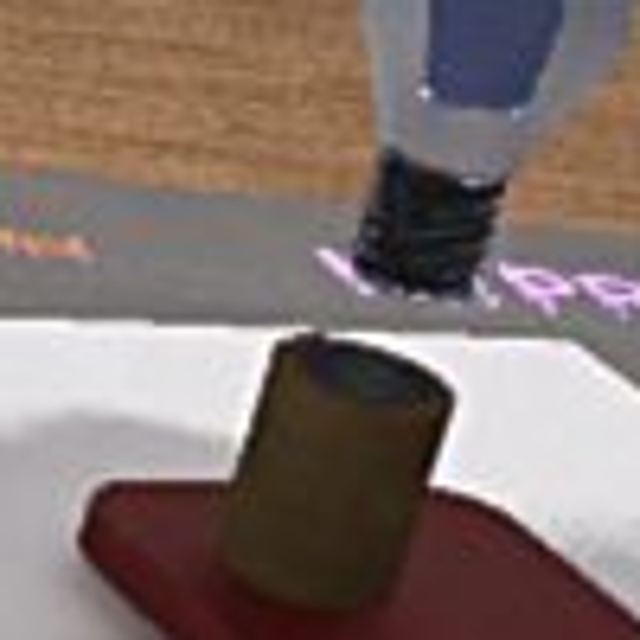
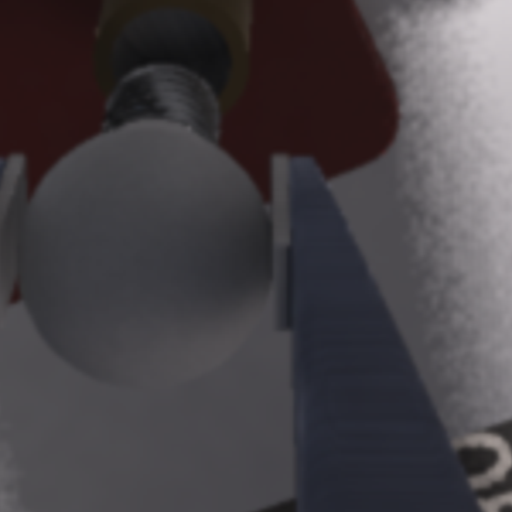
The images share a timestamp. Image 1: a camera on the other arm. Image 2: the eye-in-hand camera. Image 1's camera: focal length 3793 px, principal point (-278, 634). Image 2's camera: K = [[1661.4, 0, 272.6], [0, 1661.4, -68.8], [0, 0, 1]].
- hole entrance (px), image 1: (364, 373)
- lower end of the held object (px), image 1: (407, 280)
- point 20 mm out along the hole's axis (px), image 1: (432, 160)
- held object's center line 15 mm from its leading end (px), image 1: (459, 116)
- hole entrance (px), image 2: (171, 62)
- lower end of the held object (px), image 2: (163, 113)
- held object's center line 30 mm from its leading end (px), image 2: (143, 283)
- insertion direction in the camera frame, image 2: [-0.01, -0.39, 0.92]
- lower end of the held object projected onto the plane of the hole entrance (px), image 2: (167, 71)
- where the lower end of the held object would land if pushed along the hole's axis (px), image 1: (376, 378)

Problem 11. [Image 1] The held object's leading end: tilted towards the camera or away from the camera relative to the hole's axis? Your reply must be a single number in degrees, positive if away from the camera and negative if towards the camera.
0

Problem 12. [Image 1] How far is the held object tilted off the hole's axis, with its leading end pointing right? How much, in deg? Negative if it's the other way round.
0

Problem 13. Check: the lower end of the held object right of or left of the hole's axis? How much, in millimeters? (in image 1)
right, 1 mm
